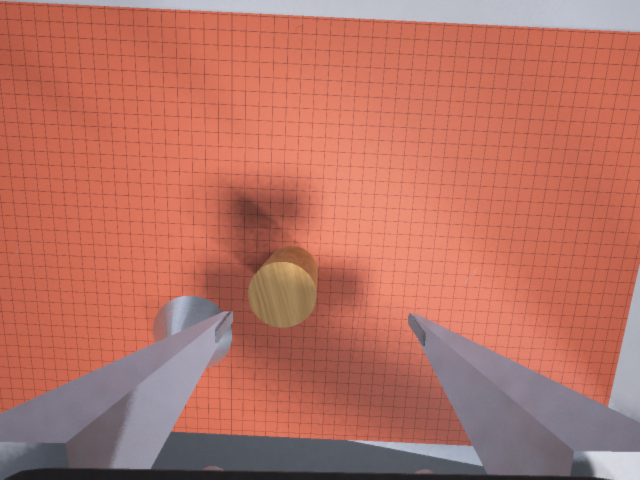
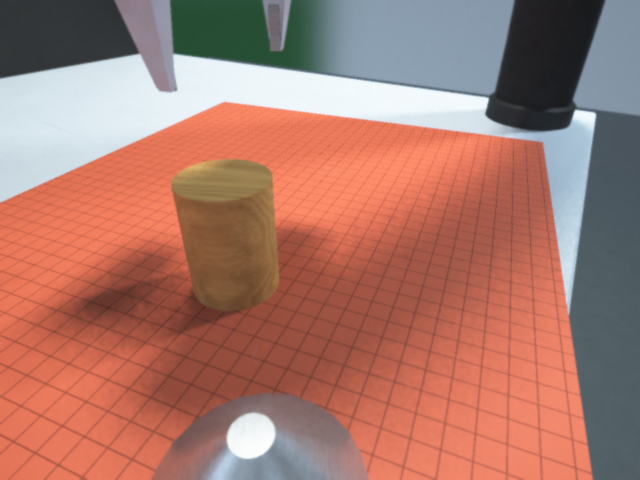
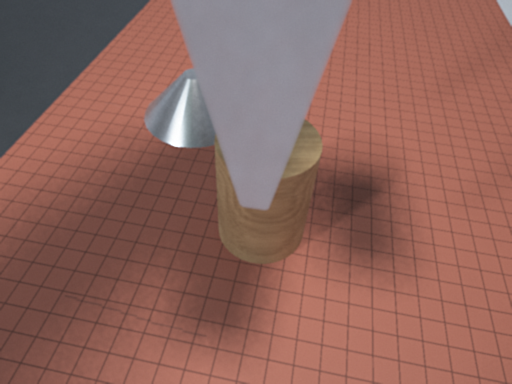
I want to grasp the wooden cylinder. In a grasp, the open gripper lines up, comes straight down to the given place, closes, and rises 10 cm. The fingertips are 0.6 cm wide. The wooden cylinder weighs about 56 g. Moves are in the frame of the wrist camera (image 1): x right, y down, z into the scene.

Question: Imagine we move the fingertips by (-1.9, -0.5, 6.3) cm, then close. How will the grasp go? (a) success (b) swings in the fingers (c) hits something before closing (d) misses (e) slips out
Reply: a
